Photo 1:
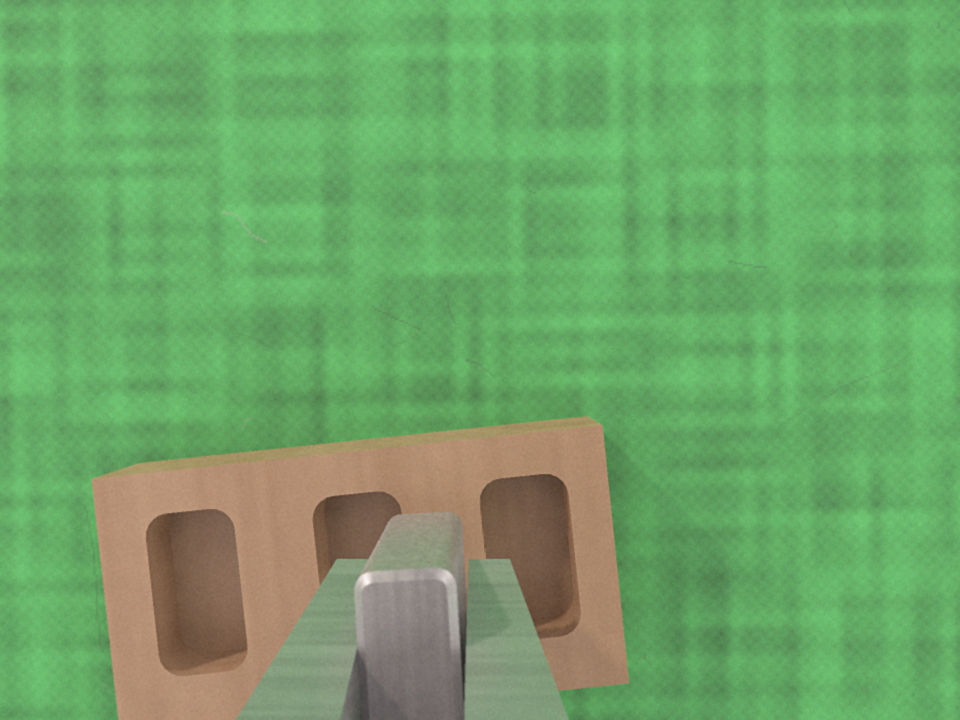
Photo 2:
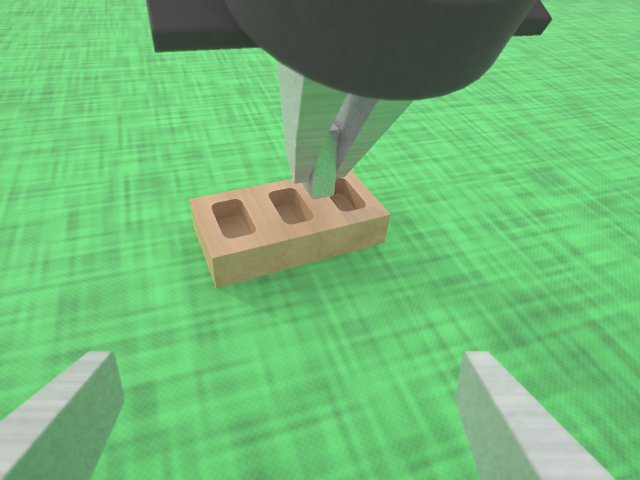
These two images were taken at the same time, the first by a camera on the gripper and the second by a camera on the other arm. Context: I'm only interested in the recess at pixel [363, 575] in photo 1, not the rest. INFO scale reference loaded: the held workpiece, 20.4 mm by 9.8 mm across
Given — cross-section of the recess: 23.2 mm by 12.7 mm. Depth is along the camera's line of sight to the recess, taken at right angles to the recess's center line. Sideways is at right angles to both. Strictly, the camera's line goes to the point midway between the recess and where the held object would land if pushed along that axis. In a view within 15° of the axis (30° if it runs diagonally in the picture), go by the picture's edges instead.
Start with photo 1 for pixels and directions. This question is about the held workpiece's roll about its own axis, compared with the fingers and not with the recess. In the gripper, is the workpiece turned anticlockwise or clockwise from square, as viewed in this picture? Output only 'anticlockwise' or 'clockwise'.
anticlockwise
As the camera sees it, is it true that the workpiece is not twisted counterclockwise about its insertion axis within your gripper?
No
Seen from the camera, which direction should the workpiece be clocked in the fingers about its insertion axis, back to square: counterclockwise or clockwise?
clockwise
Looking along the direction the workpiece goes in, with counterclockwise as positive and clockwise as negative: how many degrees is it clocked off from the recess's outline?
-3°
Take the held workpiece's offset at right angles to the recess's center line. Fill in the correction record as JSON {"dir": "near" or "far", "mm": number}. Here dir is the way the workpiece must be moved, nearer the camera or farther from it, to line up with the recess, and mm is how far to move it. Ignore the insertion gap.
{"dir": "far", "mm": 3.9}
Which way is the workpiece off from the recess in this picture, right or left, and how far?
Right, 9.0 mm
